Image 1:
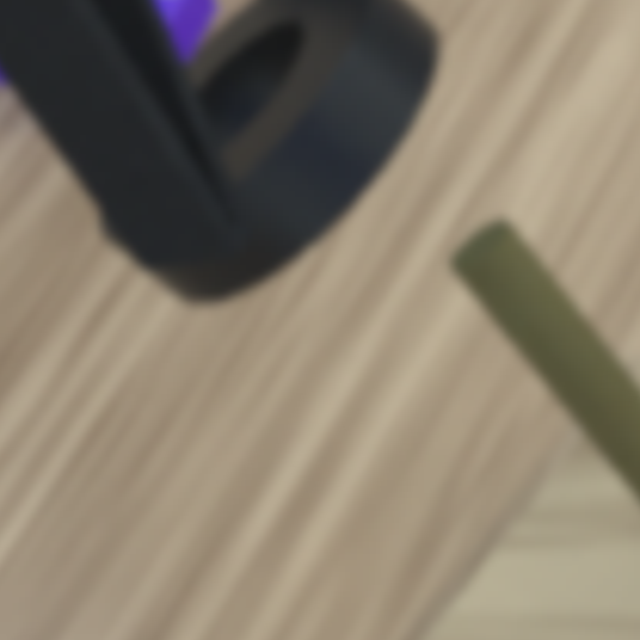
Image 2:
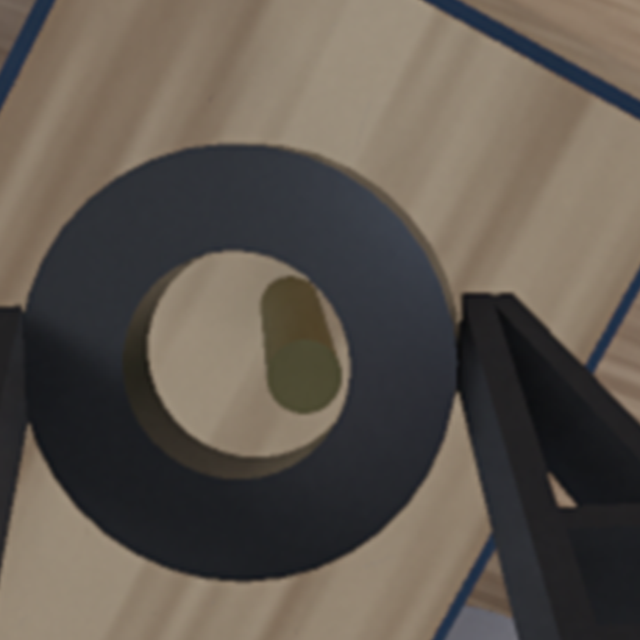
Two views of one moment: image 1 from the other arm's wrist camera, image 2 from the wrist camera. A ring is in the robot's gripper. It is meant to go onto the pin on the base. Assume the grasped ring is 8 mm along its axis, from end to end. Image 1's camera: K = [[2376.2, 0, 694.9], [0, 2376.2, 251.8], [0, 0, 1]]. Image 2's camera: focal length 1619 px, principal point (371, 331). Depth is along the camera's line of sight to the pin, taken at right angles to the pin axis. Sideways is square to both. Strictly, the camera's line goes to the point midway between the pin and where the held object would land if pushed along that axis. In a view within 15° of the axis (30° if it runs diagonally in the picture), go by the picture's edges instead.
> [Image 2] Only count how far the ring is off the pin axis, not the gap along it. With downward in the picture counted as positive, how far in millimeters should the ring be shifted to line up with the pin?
+5.4 mm
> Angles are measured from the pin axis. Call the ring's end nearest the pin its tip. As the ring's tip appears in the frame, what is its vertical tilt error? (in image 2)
Tip tilted down
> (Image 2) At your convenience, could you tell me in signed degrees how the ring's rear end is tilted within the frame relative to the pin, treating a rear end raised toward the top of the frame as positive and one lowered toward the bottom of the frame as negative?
+4°
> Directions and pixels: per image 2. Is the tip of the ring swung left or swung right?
It's swung right.
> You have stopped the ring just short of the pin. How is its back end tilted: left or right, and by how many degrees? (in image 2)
Left, 10°
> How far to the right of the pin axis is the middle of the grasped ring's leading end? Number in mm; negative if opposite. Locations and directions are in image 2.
-4.4
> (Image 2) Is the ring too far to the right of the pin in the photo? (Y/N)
N
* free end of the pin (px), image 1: (479, 243)
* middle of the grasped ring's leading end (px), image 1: (304, 158)
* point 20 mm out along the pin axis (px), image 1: (335, 63)
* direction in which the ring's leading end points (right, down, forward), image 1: [0.63, 0.61, 0.48]
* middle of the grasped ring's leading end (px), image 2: (254, 351)
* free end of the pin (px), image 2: (304, 377)
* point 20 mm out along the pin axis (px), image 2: (315, 434)
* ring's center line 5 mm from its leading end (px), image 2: (242, 360)
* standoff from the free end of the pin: 15.6 mm
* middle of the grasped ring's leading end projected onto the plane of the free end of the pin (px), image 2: (252, 315)
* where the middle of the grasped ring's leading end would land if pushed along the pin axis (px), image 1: (418, 296)
